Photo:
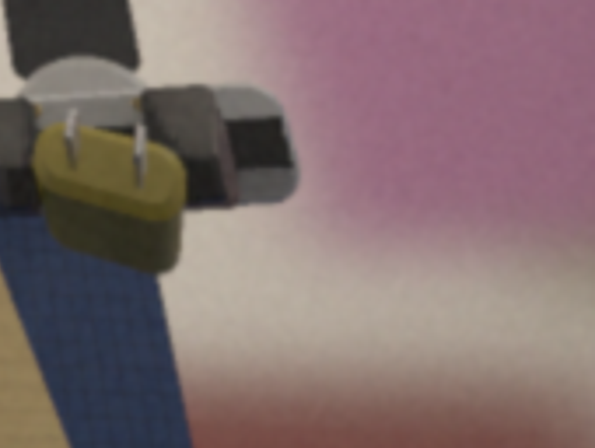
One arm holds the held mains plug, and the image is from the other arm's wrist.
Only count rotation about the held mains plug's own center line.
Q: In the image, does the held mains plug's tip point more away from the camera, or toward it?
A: Toward
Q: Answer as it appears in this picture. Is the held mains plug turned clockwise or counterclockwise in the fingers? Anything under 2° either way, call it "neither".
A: Clockwise
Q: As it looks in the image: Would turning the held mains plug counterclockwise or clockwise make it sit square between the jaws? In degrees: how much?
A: Counterclockwise, 18°
